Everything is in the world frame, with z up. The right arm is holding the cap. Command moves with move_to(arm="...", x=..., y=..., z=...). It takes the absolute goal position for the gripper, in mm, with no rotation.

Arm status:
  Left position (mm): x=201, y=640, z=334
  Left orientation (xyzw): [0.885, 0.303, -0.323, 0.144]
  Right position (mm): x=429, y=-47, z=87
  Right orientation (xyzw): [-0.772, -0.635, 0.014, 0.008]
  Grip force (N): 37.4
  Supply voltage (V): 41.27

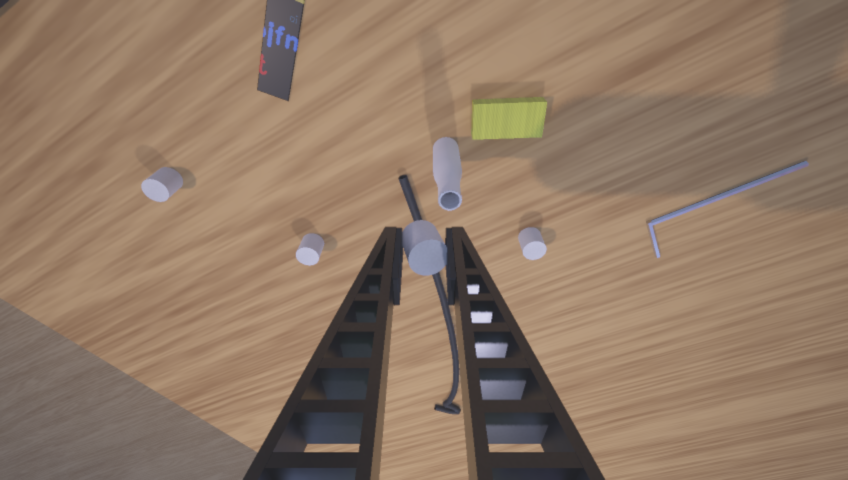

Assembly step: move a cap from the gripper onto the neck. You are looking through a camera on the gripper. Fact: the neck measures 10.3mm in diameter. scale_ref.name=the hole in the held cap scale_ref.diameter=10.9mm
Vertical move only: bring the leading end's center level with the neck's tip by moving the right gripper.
move_to(arm="right", x=429, y=-47, z=59)
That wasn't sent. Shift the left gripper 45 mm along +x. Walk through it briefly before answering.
Now at x=201, y=640, z=334
Move by x=45, y=0, z=0
x: 201 + 45 = 246
y: 640 + 0 = 640
z: 334 + 0 = 334
Answer: move_to(arm="left", x=246, y=640, z=334)
